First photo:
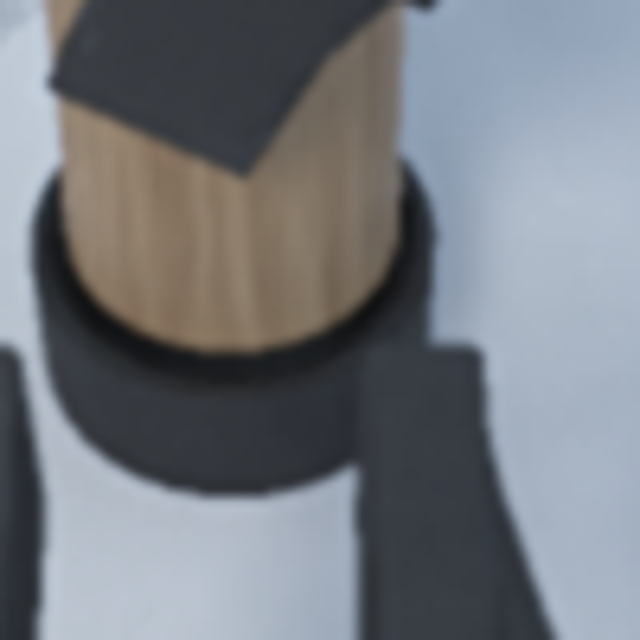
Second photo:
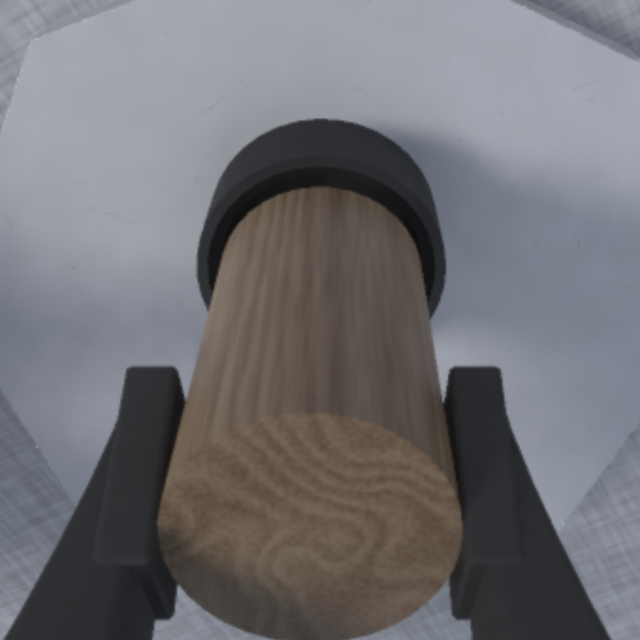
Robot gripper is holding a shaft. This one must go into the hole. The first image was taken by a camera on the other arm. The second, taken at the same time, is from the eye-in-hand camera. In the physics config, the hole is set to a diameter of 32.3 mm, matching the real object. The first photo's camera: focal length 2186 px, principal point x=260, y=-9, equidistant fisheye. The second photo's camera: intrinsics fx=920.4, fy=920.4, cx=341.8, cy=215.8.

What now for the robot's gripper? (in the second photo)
It's lined up and straight, so push it straight in.
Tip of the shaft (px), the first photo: x=232, y=219
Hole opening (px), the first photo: x=232, y=233
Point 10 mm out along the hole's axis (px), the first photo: x=229, y=164
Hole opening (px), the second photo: x=321, y=272
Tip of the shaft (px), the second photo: x=321, y=279
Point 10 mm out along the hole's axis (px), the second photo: x=319, y=304
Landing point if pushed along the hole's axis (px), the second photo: x=321, y=272
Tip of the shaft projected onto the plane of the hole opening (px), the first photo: x=233, y=233
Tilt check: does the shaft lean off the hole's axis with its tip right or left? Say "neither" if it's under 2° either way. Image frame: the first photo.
neither
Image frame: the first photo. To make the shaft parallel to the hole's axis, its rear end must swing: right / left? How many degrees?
0.0°
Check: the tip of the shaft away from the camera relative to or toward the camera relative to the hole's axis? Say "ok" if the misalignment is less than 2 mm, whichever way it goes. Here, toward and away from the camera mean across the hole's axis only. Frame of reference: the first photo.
ok
